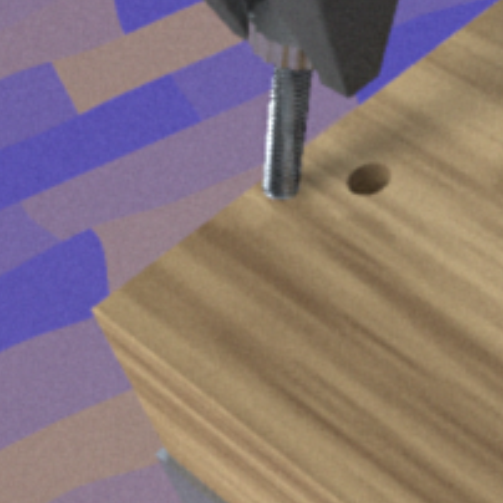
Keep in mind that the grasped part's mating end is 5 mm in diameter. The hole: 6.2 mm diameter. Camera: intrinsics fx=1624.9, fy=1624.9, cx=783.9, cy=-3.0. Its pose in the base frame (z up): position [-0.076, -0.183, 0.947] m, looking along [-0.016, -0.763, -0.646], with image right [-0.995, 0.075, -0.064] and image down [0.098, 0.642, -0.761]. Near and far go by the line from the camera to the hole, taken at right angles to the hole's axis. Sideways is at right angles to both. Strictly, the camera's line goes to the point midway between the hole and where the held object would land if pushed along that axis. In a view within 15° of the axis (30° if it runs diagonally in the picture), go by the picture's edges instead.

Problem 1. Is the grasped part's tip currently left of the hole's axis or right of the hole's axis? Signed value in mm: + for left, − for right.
11.5

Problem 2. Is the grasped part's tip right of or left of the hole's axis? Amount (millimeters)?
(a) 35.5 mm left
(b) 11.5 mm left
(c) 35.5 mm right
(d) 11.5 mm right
b

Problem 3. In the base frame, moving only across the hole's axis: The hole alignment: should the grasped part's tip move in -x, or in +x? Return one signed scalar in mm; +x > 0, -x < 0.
-11.9

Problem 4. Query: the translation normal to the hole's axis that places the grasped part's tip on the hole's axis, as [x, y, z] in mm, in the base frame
[-11.9, -1.1, 0.0]

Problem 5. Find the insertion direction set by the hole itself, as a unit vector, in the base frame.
[0.00, 0.00, -1.00]

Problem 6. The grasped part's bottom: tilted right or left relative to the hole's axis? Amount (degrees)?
Left, 19°

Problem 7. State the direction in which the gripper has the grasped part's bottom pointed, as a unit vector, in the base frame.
[0.32, 0.07, -0.95]

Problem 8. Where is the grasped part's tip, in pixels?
(280,189)

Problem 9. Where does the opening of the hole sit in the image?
(369,179)

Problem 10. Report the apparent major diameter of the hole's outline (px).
46 px

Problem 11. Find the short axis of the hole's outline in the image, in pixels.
31 px

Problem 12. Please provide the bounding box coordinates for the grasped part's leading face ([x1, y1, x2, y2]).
[262, 177, 299, 201]

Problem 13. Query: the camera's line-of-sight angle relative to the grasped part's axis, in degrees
47°

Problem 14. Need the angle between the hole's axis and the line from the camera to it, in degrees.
47°

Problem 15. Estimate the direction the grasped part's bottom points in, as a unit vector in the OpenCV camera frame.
[-0.25, 0.79, 0.55]

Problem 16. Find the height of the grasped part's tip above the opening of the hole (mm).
0.9 mm

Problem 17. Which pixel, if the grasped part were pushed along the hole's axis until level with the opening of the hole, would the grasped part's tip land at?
(282,193)
